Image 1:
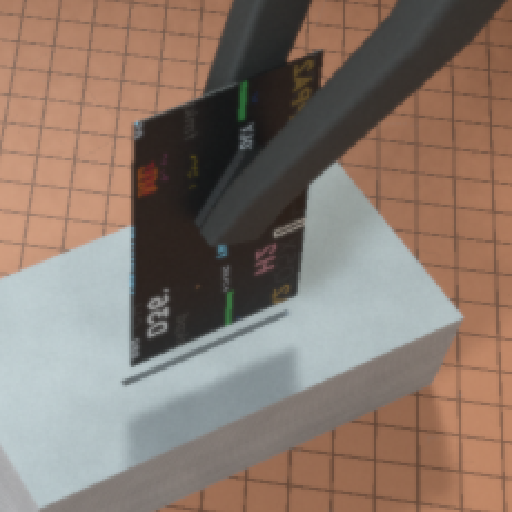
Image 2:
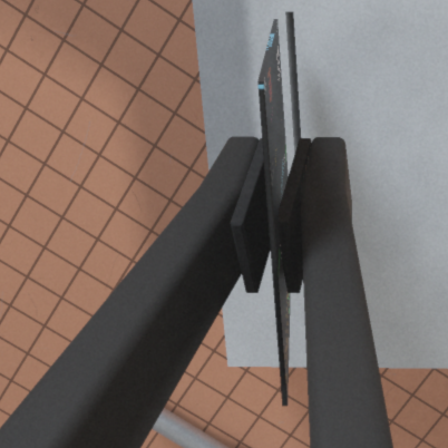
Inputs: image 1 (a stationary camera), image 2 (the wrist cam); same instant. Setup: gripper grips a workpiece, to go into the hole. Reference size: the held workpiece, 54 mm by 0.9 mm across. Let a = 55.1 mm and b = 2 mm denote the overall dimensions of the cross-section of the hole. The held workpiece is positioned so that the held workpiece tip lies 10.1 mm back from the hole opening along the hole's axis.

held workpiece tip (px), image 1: (214, 330)
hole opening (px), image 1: (207, 347)
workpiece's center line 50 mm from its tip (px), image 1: (222, 196)
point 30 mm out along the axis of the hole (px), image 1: (223, 286)
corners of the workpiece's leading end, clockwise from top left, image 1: (134, 364), (291, 295), (293, 297), (135, 366)
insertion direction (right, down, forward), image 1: [0.00, 0.55, 0.83]
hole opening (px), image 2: (296, 121)
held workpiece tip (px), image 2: (283, 130)
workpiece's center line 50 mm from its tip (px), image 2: (278, 188)
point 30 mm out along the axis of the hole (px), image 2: (269, 150)
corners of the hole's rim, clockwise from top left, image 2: (285, 13), (293, 13), (306, 220), (298, 220)
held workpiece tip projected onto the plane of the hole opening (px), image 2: (291, 121)
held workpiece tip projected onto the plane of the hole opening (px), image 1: (209, 350)

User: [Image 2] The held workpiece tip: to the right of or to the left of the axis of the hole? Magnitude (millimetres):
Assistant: left, 1.2 mm

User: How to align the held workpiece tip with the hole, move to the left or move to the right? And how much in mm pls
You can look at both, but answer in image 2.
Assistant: right, 1.2 mm

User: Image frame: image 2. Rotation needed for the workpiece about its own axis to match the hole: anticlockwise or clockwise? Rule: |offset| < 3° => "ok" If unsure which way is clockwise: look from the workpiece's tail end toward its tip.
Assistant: ok

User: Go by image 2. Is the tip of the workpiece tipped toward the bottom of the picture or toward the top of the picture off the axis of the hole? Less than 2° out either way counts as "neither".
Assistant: neither

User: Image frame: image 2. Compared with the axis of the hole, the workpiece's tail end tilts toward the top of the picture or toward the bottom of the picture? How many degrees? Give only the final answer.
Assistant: 0°

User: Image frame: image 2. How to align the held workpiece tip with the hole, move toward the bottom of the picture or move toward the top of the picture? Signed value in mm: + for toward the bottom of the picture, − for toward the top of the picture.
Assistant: 0.0

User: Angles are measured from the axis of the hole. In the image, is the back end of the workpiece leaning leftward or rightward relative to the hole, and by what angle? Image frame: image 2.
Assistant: Rightward, 11°

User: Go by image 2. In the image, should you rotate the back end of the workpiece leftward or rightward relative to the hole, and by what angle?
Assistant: Leftward, 11°
